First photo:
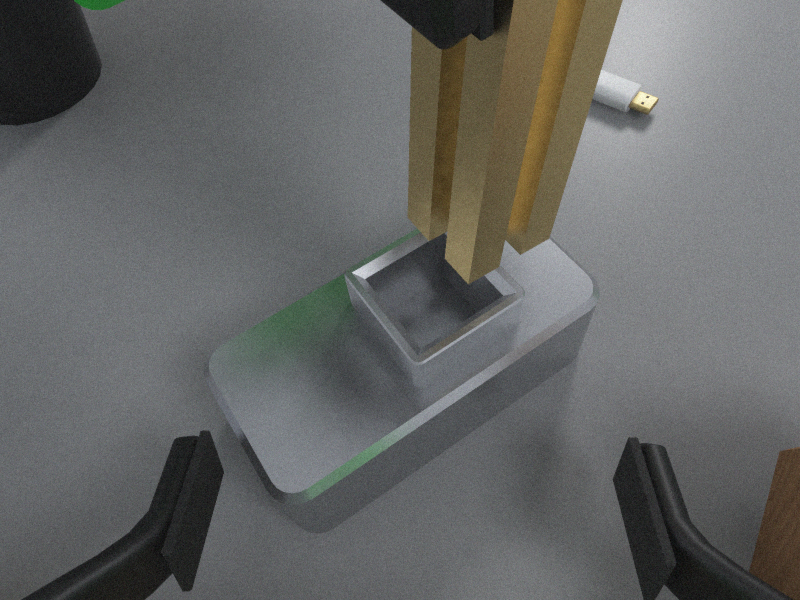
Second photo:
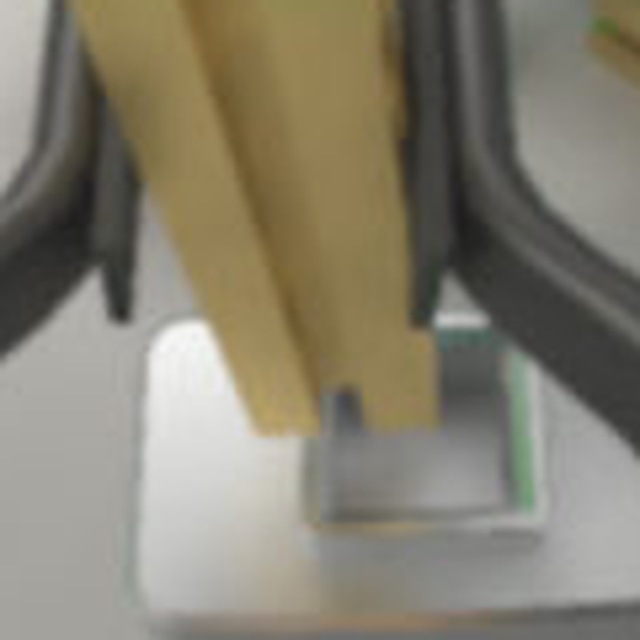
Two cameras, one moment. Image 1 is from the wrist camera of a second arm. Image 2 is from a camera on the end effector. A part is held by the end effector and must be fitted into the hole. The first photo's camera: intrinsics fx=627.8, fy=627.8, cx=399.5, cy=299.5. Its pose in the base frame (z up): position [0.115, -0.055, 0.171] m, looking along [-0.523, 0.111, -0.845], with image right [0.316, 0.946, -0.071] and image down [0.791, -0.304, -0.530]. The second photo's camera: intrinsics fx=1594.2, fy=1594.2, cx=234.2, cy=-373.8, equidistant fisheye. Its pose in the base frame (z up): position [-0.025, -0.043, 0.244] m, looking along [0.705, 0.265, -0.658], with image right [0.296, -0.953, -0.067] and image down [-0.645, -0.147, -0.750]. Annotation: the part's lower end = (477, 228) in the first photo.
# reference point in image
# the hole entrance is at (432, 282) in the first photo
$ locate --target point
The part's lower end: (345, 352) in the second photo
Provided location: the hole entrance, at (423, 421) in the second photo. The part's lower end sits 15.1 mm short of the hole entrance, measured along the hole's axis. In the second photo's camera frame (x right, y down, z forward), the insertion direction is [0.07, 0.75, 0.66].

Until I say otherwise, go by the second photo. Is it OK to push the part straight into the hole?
No. Swing the part's top 5° to the right, pivoting on its tip. Shift the part 9.3 mm to the right and 2.8 mm nearer to the camera. Then push it straight in.
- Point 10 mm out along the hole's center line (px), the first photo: (431, 255)
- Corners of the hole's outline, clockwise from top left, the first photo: (363, 274), (443, 227), (503, 290), (420, 344)
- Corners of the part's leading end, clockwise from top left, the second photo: (259, 279), (431, 269), (437, 428), (255, 437)
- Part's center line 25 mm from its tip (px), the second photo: (320, 258)
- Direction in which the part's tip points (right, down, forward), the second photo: [0.16, 0.75, 0.65]
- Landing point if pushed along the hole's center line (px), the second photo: (346, 399)
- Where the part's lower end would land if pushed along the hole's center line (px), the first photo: (475, 271)

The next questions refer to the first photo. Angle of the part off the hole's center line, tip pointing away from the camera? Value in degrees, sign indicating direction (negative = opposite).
-3

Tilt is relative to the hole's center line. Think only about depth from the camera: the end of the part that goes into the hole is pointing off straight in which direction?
Toward the camera
